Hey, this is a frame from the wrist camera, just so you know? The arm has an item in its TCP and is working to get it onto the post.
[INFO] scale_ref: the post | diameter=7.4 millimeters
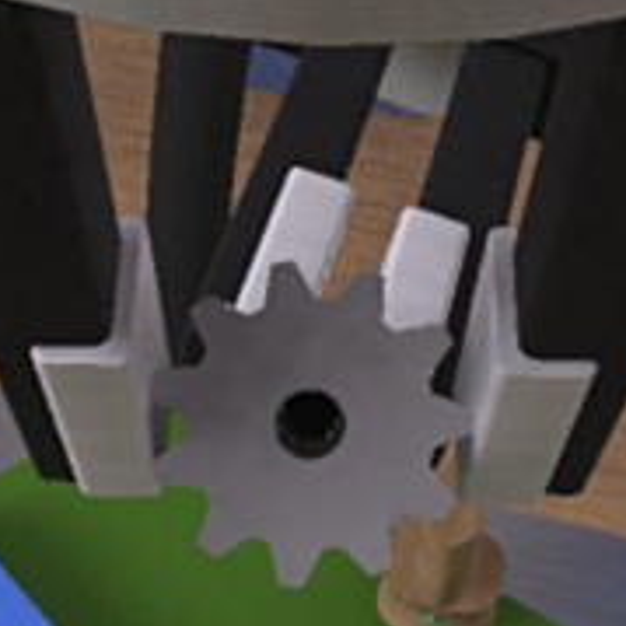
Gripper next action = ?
It's lined up and straight, so push it straight on.
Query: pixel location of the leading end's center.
[310, 412]
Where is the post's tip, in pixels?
[310, 411]
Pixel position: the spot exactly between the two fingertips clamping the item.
[311, 437]
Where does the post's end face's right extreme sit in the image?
[335, 411]
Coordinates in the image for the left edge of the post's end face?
[285, 411]
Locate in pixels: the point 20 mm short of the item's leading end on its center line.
[310, 422]
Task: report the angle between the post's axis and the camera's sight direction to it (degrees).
3 degrees
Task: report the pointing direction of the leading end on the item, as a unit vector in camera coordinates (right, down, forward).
[0.01, -0.05, 1.00]
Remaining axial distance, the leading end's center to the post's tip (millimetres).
Unclear when looking along the axis: roughly 0 to 12 mm. A side view would help.
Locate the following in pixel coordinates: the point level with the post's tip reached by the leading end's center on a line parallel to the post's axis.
[310, 412]
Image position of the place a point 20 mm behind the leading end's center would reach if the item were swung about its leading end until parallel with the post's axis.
[310, 422]
